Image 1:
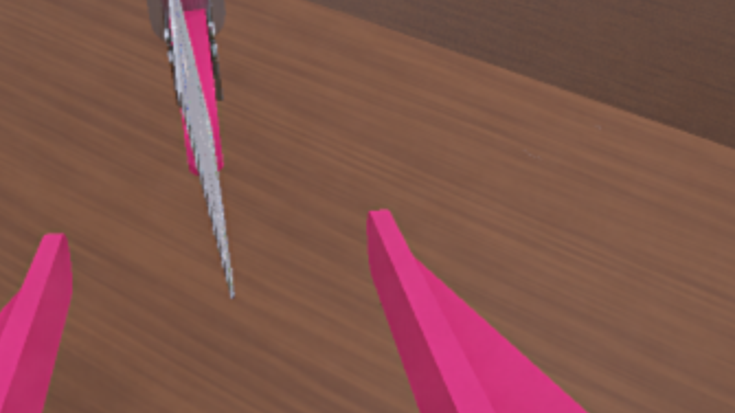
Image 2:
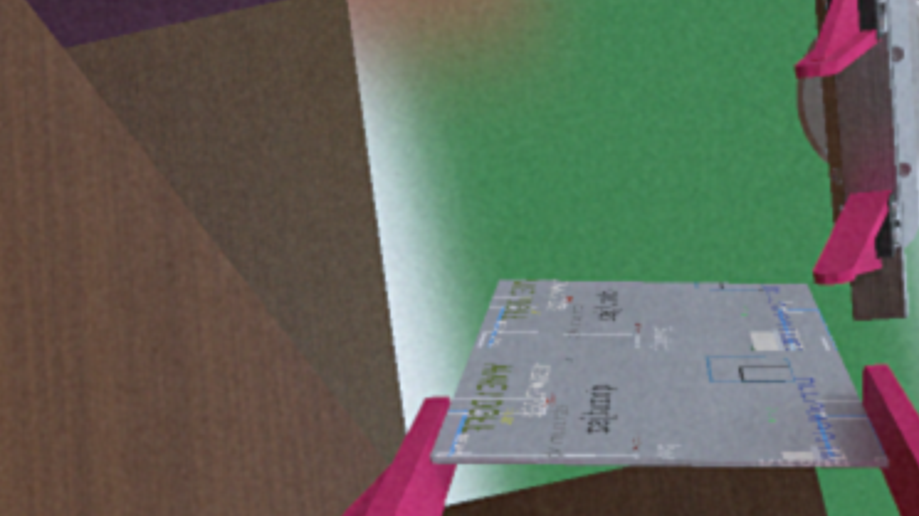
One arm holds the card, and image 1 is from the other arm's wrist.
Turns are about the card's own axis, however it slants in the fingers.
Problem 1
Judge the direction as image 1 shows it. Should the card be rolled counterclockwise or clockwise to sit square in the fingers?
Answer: clockwise

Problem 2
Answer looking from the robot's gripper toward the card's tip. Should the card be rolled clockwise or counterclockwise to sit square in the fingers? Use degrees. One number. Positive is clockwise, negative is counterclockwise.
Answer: -5

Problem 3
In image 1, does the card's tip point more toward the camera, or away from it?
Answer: toward

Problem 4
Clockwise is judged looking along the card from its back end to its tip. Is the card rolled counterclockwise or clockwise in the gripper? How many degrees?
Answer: 5° clockwise

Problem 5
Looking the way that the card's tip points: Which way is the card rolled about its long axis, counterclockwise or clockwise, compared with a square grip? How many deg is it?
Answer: 5° clockwise
